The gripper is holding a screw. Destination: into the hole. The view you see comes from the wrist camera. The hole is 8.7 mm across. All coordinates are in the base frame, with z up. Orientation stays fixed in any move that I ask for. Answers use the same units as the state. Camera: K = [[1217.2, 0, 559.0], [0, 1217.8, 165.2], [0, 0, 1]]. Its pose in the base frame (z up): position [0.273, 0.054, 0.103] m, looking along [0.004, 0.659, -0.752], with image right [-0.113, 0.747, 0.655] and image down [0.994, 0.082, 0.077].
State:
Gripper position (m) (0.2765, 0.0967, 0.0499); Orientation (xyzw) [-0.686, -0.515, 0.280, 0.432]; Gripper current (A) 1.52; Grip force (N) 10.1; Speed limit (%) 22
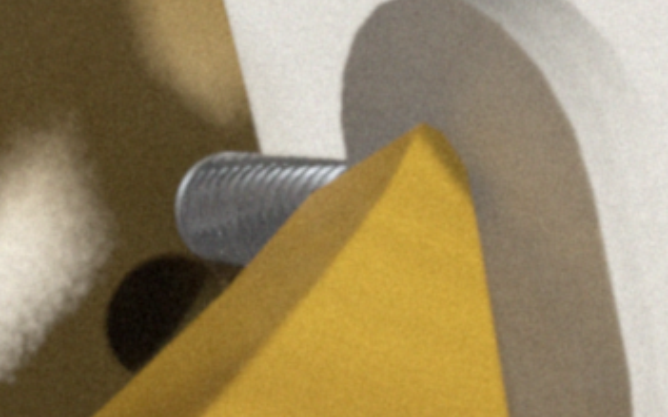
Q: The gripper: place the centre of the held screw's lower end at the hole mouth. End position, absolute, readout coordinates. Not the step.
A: (0.2845, 0.0938, 0.0496)
